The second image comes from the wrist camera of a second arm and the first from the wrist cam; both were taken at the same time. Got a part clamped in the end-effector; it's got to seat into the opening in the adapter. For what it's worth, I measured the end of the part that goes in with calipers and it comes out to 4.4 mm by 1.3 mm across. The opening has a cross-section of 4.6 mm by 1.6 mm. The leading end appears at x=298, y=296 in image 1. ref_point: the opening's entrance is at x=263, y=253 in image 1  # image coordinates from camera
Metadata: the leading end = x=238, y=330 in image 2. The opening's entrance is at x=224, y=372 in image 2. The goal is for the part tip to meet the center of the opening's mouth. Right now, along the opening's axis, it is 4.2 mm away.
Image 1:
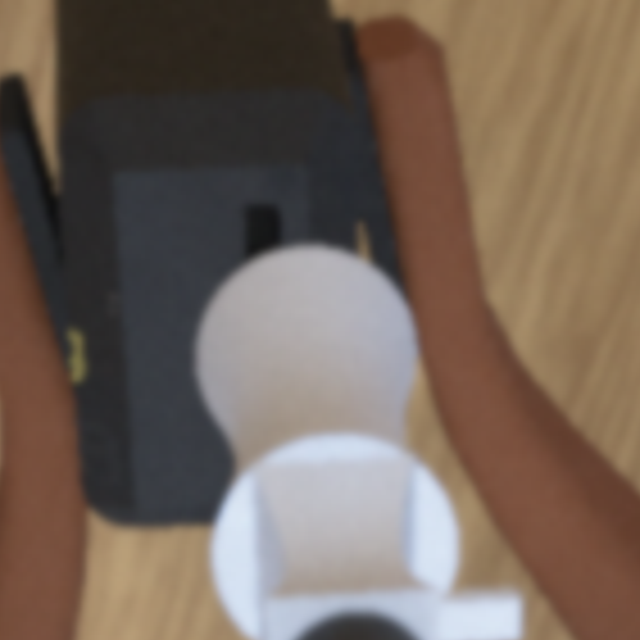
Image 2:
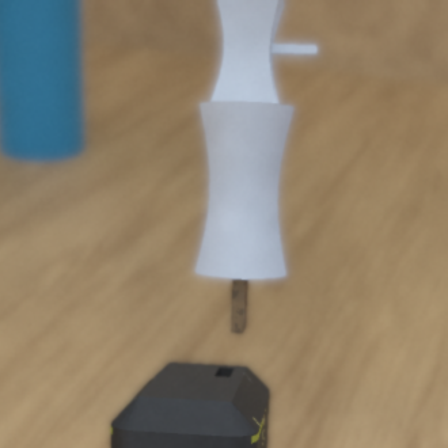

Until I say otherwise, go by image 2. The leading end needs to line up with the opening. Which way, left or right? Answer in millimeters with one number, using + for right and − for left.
-1.2

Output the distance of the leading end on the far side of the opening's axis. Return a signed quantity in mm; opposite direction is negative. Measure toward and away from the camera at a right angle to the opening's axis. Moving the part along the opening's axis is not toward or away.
-0.2
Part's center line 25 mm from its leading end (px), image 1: x=343, y=609
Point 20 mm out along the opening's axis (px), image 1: x=293, y=483
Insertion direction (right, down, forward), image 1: [-0.12, -0.53, 0.84]
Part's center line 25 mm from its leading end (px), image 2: x=248, y=59
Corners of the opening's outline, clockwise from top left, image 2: x=219, y=367, x=234, y=367, x=230, y=377, x=214, y=376
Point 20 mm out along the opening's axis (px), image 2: x=231, y=162
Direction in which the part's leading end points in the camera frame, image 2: [-0.03, 0.97, 0.24]
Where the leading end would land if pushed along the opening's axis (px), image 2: x=237, y=372
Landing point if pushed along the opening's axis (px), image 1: x=292, y=252
